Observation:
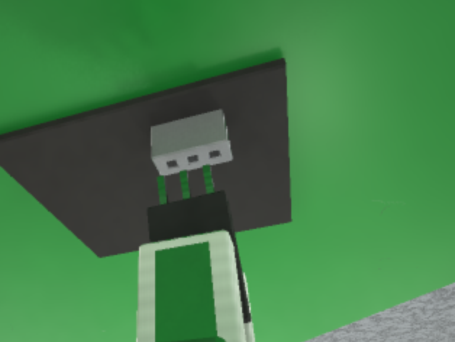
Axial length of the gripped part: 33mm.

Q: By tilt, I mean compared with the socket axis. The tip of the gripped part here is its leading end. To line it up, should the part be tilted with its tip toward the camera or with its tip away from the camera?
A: Tilt it 8° with its tip away from the camera.
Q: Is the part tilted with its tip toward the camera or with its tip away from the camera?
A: It's tilted 8° with its tip toward the camera.
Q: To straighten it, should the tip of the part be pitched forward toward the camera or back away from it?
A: The tip should be pitched back away from the camera.
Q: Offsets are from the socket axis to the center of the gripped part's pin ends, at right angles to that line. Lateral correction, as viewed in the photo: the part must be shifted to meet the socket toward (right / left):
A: Right
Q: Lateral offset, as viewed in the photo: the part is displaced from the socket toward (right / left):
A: Left
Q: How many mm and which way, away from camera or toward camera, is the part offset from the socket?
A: 3.8 mm toward the camera.
